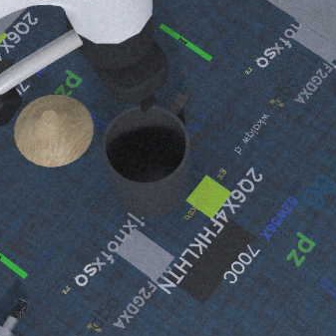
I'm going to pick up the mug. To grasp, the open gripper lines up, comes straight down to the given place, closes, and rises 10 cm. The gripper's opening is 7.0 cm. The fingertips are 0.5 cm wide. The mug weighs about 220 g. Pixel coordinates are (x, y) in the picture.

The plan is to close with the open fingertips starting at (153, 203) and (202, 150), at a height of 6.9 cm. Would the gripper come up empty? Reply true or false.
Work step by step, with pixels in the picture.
Way in: clear.
The fingers overlap it by 1.7 cm from their tips.
They meet a corner or a slope.
That's too steep for friction to hold.
Answer: true
